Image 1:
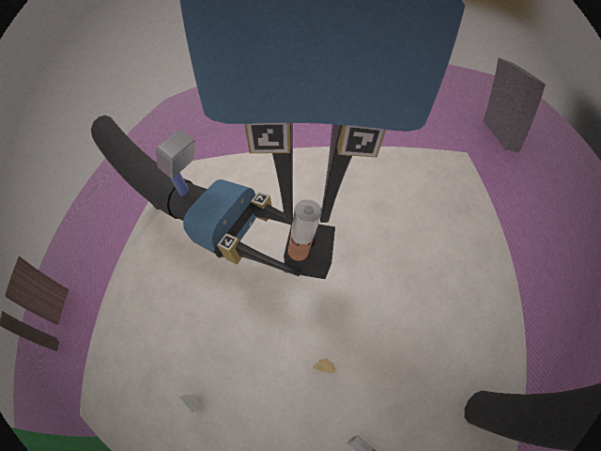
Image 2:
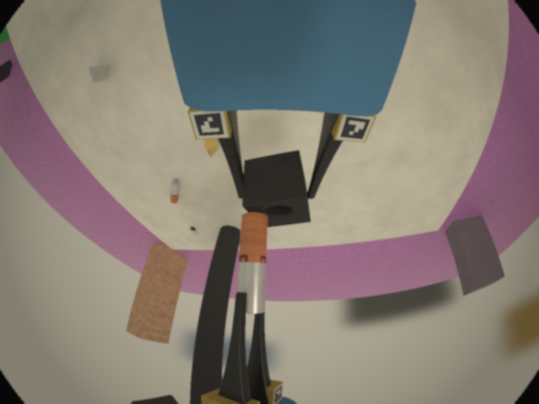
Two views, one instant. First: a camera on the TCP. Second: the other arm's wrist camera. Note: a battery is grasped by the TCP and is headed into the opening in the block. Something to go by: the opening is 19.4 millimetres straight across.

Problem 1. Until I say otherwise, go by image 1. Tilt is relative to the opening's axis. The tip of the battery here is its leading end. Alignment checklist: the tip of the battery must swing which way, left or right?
right
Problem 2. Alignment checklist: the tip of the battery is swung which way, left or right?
left
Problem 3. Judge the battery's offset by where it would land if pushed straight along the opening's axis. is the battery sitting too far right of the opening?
no
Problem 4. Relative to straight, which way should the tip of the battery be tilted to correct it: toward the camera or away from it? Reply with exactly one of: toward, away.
toward
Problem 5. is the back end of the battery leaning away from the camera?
no
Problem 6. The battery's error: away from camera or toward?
Toward the camera.
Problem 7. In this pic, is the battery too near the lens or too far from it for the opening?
Too near
